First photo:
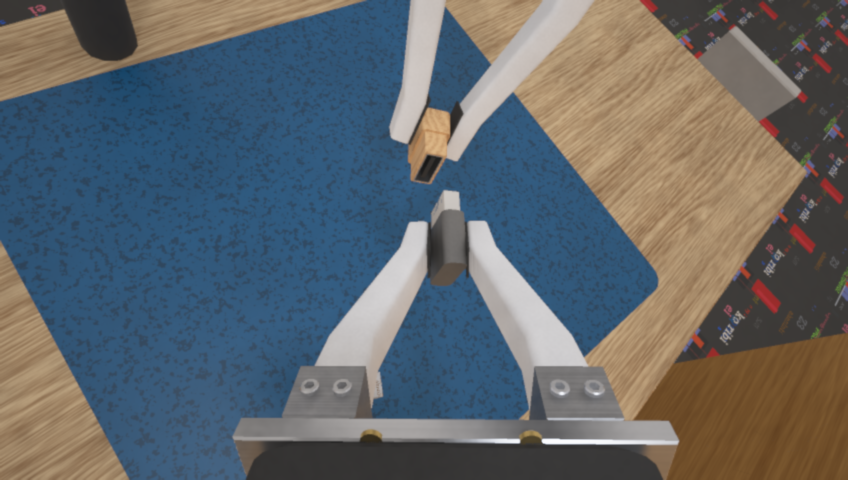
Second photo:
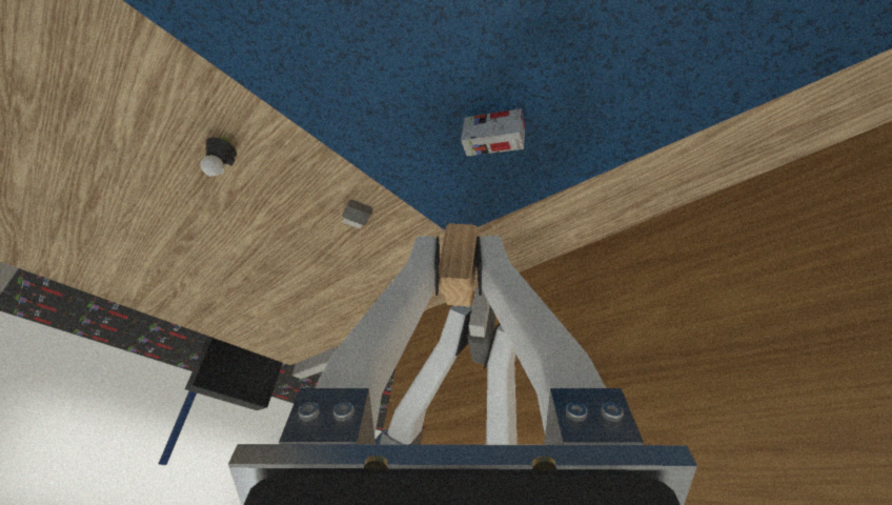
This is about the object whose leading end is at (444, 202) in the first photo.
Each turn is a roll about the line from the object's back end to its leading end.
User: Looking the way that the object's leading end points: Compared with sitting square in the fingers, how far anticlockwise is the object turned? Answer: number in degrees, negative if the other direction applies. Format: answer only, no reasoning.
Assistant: -17
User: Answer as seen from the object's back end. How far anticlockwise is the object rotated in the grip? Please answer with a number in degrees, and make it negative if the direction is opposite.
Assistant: -17
